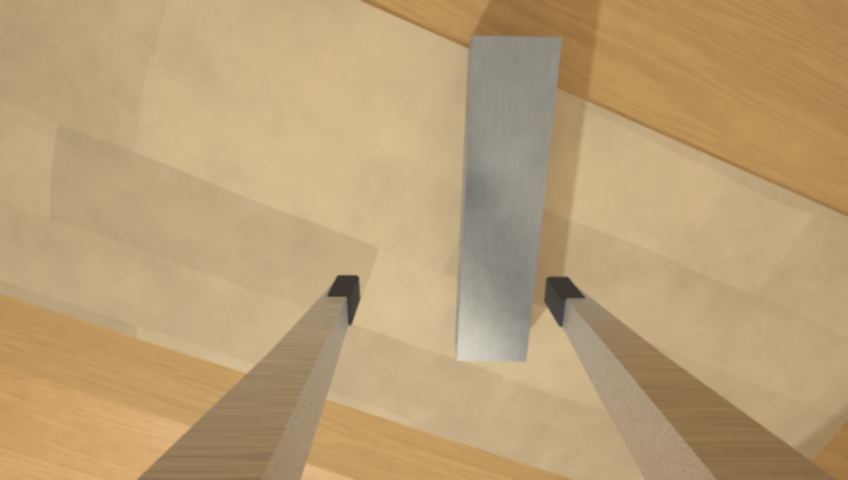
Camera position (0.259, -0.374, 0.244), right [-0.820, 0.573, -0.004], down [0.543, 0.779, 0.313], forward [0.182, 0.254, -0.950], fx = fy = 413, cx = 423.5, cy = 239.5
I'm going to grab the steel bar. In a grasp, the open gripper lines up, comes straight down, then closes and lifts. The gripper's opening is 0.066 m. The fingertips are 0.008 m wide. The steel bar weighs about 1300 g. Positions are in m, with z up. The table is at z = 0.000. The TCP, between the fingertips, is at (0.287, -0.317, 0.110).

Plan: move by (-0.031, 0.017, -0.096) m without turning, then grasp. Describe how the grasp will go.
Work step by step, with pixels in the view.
Open fingertips: (445, 210) and (559, 211)
Their height above the table: 0.013 m
Way in: clear.
The fingers overlap it by 0.008 m from their tips.
Width at the pads: 0.043 m
Once gripped, the pads press on it head-on.
Weight: about 1300 g
Center of mass: (499, 214), 0.003 m horizontally from the middle of where it's gripped
The pads can hold that.
Answer: It's held firmly, and lifts cleanly.
